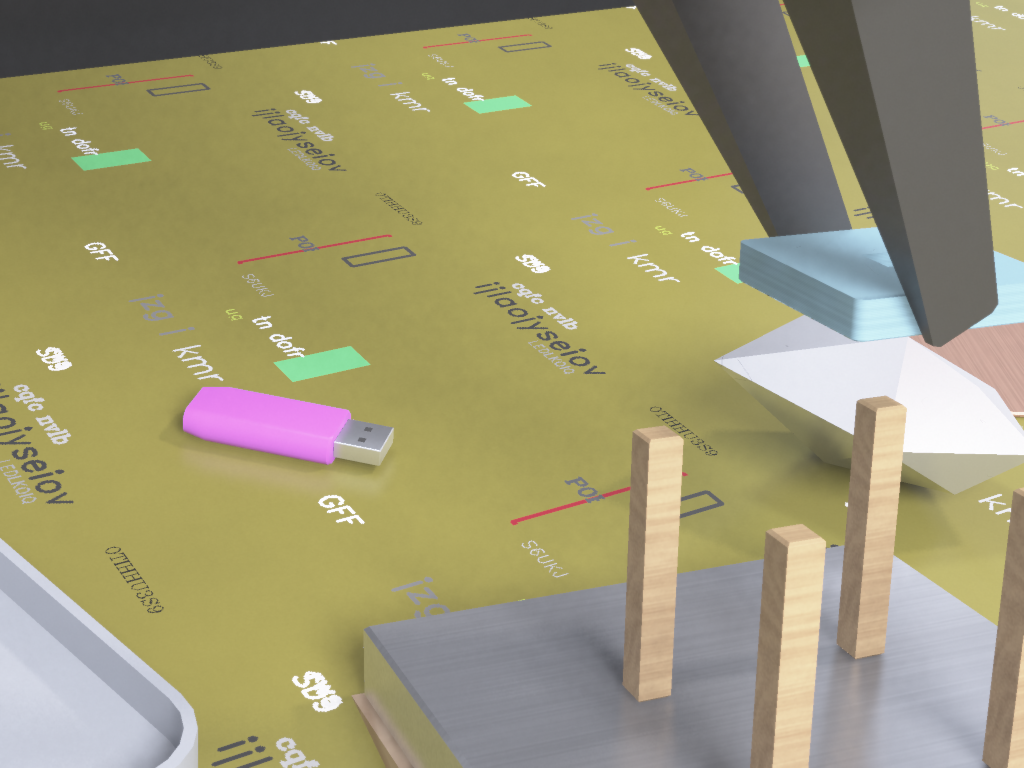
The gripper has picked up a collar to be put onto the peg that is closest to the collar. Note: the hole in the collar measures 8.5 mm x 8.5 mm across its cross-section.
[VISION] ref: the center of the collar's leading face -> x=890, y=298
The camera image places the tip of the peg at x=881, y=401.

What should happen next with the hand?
It's lined up and straight, so guide it straight on.
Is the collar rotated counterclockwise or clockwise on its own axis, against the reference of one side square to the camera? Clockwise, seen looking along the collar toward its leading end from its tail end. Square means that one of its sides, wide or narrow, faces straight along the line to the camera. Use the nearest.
Counterclockwise
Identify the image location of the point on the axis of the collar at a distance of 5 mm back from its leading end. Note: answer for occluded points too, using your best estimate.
x=893, y=271
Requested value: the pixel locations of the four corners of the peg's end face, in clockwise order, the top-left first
x=860, y=398, x=886, y=395, x=903, y=404, x=877, y=408
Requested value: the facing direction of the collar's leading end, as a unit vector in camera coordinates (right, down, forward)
[-0.02, 0.94, 0.33]
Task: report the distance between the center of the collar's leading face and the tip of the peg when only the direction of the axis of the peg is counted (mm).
20 mm
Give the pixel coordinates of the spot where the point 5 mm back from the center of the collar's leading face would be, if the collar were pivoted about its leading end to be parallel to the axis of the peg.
x=893, y=271
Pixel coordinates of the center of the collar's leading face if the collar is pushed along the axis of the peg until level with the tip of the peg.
x=881, y=402
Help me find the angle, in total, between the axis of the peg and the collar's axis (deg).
0°
